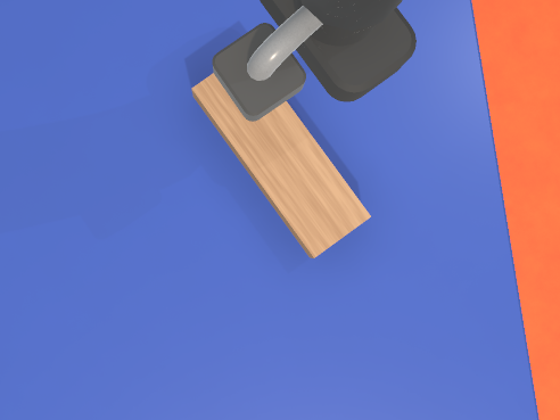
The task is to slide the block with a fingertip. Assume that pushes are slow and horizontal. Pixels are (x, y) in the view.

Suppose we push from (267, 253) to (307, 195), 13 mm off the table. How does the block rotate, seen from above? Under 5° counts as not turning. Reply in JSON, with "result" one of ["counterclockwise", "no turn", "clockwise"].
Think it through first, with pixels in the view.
In the view, it goes mostly up.
The center of mass is at (279, 154).
The push's line passes right of the center of mass.
Pushing up, right of the center of mass, turns it counterclockwise.
Answer: {"result": "counterclockwise"}
